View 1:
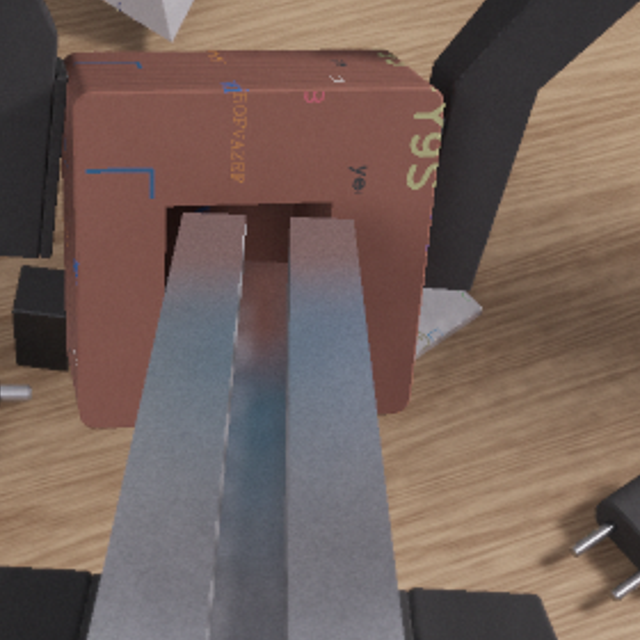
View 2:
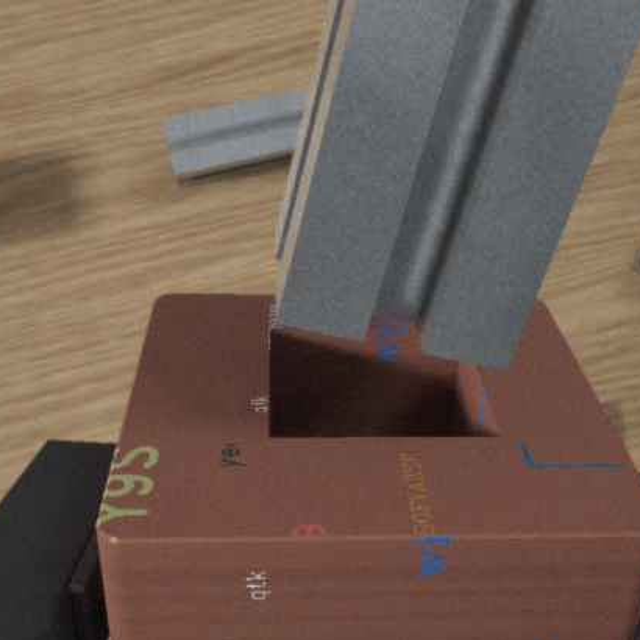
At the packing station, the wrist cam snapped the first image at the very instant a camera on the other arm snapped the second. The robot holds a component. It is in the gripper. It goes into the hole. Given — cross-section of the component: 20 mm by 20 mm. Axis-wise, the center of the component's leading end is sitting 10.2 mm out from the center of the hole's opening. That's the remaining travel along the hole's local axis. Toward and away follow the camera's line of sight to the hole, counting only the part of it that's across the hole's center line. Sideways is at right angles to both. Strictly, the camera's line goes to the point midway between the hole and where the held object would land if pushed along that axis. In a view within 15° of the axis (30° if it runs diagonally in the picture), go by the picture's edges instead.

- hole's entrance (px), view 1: (246, 284)
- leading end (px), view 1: (264, 296)
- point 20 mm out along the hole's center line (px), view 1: (278, 347)
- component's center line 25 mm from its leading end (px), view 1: (259, 382)
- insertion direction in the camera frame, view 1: [-0.16, -0.51, 0.84]
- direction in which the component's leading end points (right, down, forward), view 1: [0.06, -0.50, 0.86]
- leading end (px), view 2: (382, 294)
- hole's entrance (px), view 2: (375, 378)
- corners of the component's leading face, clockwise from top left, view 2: (275, 229), (467, 272), (506, 371), (275, 323)
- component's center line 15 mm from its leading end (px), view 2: (431, 136)
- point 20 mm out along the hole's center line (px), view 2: (387, 182)
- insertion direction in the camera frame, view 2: [-0.04, 0.85, 0.53]
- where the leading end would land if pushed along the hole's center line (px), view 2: (376, 390)
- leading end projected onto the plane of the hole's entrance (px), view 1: (247, 266)
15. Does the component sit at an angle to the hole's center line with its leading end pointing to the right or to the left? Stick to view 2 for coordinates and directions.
left
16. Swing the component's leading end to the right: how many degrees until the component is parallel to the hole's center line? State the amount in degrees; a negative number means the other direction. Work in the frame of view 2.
13
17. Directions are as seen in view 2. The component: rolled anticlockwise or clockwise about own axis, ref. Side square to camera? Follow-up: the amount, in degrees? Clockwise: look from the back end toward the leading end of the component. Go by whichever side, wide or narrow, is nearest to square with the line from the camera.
13° anticlockwise
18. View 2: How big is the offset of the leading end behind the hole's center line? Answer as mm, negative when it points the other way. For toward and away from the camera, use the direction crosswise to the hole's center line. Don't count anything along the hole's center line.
-2.4
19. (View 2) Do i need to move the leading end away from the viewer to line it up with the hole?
yes
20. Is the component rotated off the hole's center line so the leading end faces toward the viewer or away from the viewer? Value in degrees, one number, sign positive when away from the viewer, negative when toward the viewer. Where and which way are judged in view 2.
-1
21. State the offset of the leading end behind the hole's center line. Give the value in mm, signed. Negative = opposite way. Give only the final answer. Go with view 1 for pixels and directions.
-2.0
